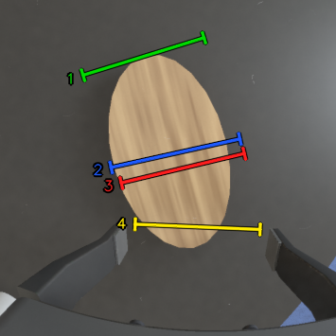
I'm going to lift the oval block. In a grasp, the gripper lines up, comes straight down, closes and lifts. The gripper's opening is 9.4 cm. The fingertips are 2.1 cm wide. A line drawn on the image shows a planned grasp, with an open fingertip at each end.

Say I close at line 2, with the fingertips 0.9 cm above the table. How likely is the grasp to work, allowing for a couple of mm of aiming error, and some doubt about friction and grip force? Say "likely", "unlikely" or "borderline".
likely
